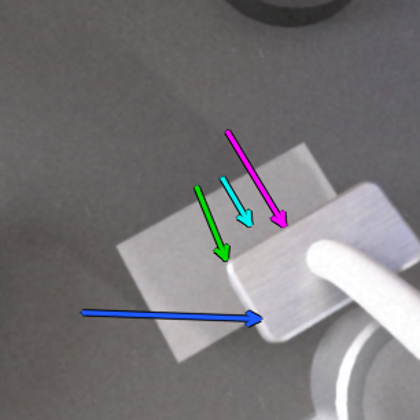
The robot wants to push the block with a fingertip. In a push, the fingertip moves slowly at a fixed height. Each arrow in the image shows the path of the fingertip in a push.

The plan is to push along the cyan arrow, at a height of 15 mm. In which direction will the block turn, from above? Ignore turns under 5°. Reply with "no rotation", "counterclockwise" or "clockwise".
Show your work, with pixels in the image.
The push goes from (222, 178) to (249, 224).
In the image, it goes mostly down.
The center of mass is at (234, 255). Projected to the push's height, it's at (229, 259).
The push's line passes right of the center of mass.
Pushing down, right of the center of mass, turns it clockwise.
Answer: clockwise
